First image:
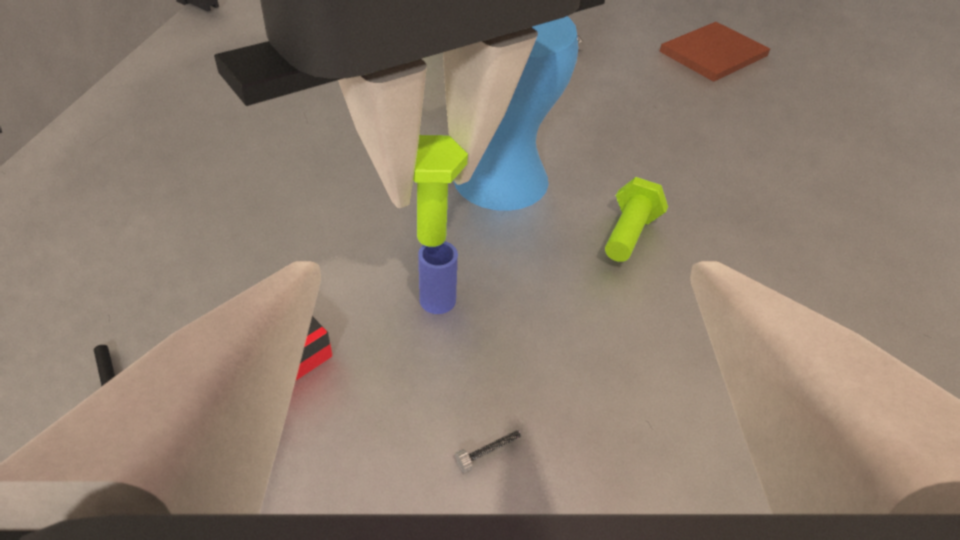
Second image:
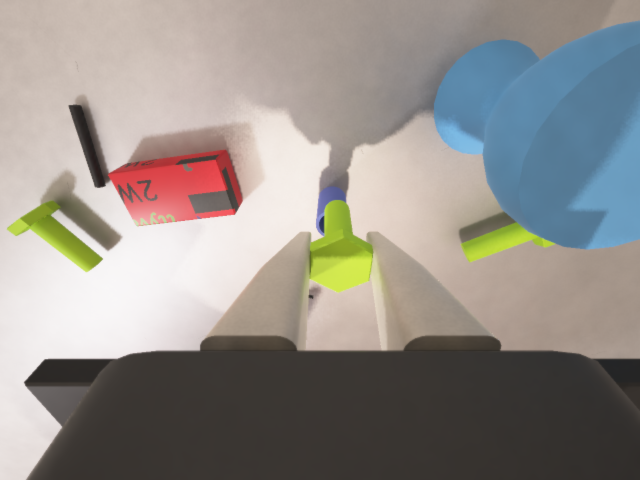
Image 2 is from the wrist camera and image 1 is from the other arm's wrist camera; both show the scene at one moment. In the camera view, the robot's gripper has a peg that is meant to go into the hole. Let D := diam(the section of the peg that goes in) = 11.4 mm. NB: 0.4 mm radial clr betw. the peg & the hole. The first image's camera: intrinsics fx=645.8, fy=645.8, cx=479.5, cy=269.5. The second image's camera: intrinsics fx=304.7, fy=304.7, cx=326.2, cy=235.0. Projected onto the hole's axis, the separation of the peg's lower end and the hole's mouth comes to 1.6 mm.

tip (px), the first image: [431, 236]
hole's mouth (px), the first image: [438, 254]
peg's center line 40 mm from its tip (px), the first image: [433, 153]
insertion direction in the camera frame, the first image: [-0.05, 0.68, 0.73]
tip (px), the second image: [337, 211]
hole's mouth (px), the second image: [331, 224]
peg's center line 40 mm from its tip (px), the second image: [340, 266]
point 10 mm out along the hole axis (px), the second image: [331, 236]
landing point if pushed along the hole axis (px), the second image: [337, 209]
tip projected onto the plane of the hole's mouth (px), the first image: [431, 239]

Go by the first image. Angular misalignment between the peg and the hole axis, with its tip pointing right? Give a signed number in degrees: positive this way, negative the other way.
-1

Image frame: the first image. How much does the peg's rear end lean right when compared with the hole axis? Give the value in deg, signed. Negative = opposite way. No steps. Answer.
1

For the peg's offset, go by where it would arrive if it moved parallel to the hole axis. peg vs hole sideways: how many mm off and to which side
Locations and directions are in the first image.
2 mm, left

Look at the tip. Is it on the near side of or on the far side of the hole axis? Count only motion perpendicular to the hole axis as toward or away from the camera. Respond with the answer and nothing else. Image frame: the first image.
far side

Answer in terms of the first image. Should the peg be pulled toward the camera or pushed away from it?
pulled
